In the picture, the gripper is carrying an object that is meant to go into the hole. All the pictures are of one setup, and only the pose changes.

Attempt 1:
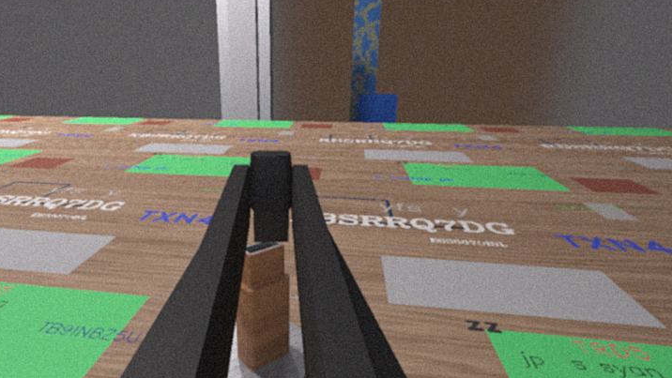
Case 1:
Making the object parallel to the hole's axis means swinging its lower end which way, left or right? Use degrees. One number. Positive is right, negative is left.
0
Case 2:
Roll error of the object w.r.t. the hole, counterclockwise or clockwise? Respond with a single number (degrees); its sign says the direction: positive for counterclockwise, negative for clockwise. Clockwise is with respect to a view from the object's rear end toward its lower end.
-32
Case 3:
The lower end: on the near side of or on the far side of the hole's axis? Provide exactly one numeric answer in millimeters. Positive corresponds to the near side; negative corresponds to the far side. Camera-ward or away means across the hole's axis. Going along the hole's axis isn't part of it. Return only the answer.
+4.7
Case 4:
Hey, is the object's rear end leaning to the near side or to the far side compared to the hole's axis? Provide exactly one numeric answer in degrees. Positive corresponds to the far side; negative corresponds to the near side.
-1
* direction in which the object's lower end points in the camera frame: [0.00, 0.95, 0.31]
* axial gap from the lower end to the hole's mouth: 4.8 mm

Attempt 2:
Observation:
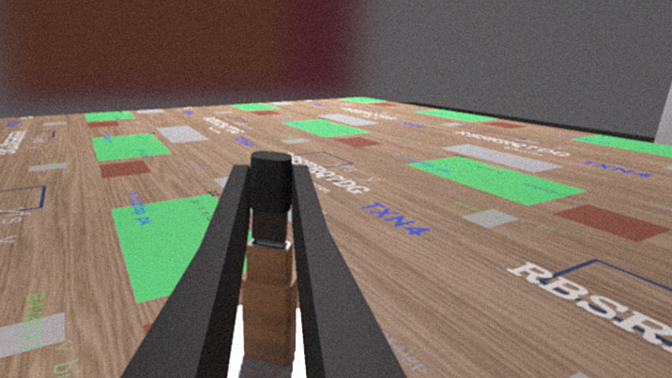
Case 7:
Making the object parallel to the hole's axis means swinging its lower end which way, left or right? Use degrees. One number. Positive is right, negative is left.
+1
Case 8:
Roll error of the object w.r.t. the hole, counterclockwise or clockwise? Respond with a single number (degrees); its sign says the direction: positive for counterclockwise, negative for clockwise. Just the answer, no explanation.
+7
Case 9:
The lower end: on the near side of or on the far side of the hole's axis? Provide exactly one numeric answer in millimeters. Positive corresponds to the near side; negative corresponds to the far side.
0.0
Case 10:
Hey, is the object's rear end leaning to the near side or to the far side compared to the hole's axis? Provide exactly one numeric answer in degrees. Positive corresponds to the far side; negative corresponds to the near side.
-6
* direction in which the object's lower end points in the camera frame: [-0.03, 0.91, 0.41]
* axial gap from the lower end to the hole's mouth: 2.2 mm

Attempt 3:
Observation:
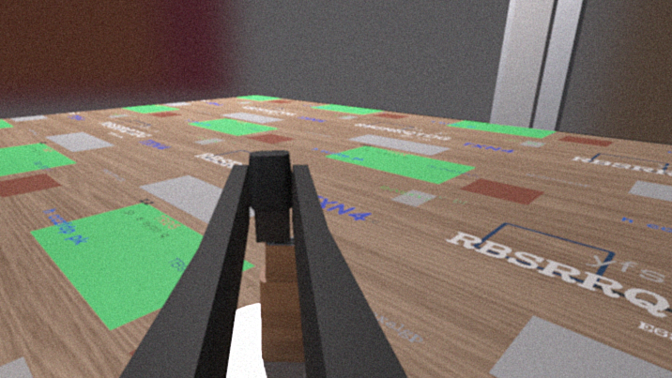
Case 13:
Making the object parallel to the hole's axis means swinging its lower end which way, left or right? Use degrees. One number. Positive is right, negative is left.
-2
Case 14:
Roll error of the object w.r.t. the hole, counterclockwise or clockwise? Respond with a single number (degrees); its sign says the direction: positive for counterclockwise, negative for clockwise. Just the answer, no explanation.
+2
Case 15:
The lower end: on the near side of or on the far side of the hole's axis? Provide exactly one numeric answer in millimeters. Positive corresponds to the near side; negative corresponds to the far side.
-0.2
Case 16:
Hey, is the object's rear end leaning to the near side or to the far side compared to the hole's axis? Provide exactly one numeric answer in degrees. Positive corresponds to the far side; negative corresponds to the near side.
0
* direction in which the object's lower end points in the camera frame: [0.04, 0.95, 0.31]
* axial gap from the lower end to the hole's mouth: 0.4 mm

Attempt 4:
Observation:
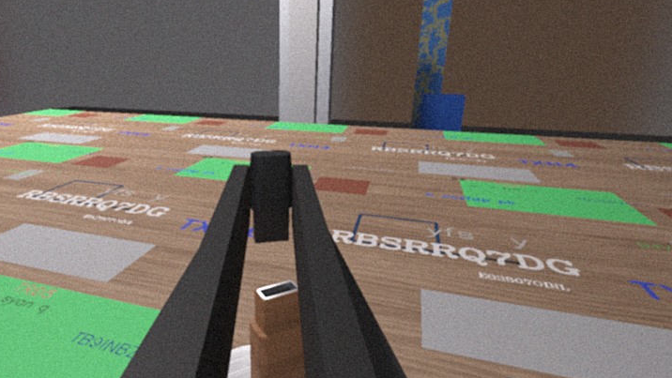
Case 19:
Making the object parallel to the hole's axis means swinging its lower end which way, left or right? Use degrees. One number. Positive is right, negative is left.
0
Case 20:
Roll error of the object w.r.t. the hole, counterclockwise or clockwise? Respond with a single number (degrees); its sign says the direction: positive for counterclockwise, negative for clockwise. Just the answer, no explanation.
-16
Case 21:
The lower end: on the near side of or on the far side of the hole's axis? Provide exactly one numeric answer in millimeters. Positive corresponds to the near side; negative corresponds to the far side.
-5.4
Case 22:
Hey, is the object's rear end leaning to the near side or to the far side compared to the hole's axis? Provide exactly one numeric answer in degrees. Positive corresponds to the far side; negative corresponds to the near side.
0
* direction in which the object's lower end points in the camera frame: [0.00, 0.95, 0.31]
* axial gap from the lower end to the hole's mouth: 16.6 mm
